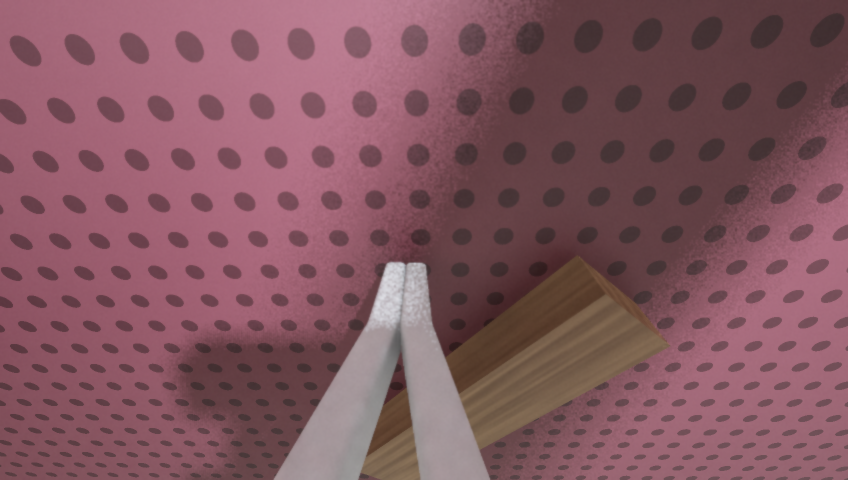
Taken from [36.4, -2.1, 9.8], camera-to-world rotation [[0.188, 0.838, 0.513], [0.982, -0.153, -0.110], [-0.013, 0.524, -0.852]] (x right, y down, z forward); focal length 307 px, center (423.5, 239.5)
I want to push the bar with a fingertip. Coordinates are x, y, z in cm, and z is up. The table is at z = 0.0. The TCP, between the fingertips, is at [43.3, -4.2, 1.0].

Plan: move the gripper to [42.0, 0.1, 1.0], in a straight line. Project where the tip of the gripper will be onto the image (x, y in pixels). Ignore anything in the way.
[523, 231]

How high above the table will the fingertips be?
1.0 cm

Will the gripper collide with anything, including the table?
No

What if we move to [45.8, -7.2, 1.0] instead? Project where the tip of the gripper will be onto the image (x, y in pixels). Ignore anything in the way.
[349, 336]
